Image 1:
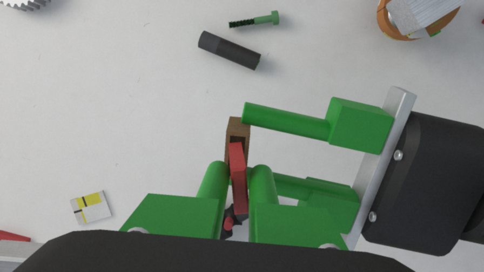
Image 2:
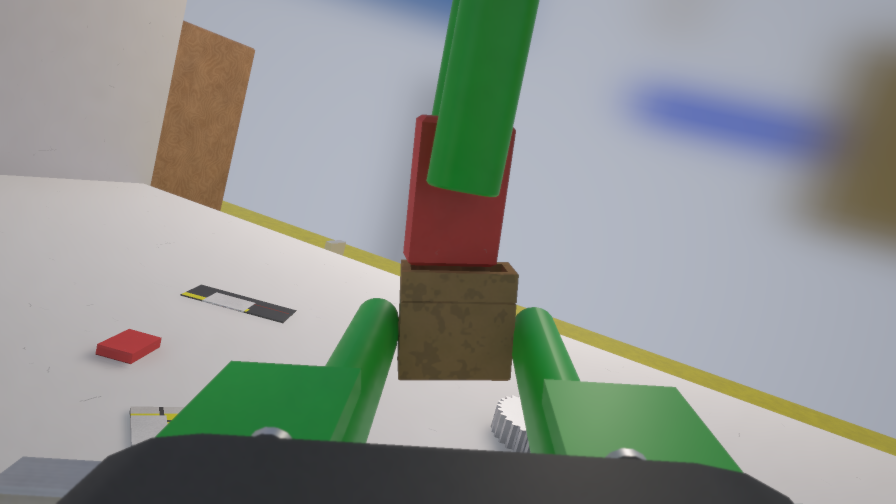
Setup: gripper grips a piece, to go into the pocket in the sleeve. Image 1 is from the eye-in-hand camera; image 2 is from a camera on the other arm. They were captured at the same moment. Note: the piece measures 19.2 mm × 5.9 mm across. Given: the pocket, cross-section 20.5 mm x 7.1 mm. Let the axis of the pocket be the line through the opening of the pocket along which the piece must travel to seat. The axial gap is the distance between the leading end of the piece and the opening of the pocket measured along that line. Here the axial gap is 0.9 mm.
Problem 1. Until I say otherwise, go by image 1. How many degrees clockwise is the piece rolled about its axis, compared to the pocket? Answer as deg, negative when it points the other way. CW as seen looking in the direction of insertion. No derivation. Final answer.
-9
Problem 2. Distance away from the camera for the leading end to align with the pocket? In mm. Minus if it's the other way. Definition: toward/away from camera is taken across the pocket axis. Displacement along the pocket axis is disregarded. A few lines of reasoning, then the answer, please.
Image 1: leading end at (236, 161), pocket at (236, 156)
Image 2: leading end at (449, 262), pocket at (458, 266)
Let g be the gap along the axis, d the offset away from image 1's camera, and s the offset to the right in image 1
s ≈ 0.3 mm
In image 1 it looks 2.2 mm out along the axis: 0.41 g + 0.91 d = 2.2
In image 2 it looks 0.7 mm out along the axis: 0.97 g - 0.02 d - 0.24 s = 0.7
Solving: g = 0.8 mm, d = 2.0 mm
Final answer: -2.0
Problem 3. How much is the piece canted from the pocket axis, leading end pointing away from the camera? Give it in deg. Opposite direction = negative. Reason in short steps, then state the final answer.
If it were straight, the piece would be seen about 25° from end-on
It's seen about 22° from end-on
Its back end leans 25 - 22 = 3° closer to the camera, so its leading end points farther from the camera
Final answer: 3
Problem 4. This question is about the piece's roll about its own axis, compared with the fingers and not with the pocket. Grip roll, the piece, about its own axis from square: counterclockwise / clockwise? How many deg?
9 degrees counterclockwise
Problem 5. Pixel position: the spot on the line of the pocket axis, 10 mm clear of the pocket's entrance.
(235, 166)
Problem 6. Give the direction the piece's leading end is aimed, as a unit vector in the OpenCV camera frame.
[-0.08, -0.29, 0.95]
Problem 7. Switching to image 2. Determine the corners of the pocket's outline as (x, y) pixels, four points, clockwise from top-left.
(409, 261), (501, 263), (508, 272), (411, 269)
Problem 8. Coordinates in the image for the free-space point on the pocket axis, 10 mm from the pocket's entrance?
(460, 220)
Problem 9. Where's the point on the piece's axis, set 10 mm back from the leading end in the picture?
(454, 217)
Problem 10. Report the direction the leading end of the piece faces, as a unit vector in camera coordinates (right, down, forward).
[-0.12, 0.95, 0.29]
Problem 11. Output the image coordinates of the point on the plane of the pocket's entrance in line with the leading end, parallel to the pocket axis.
(449, 266)
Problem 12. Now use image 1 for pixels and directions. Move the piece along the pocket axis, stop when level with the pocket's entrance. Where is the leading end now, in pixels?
(236, 160)
